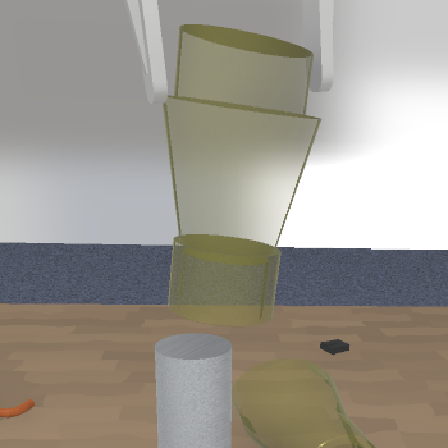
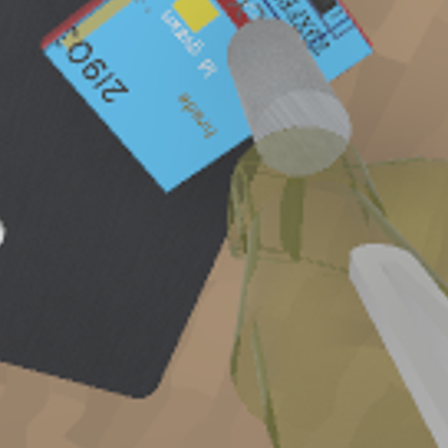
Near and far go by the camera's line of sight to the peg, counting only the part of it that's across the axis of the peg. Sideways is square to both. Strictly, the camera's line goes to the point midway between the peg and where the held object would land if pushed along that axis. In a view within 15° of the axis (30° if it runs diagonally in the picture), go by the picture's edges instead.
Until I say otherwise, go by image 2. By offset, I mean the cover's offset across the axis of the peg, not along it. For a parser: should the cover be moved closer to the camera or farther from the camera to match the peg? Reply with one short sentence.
It should be moved closer to the camera.
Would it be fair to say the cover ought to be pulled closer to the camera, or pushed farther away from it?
pulled
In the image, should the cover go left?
No
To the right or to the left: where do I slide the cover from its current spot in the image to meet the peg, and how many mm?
To the right, 6 mm
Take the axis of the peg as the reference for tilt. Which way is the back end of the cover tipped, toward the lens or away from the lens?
Away from the lens
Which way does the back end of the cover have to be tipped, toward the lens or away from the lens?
Toward the lens
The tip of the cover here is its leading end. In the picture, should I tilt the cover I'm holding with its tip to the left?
Yes
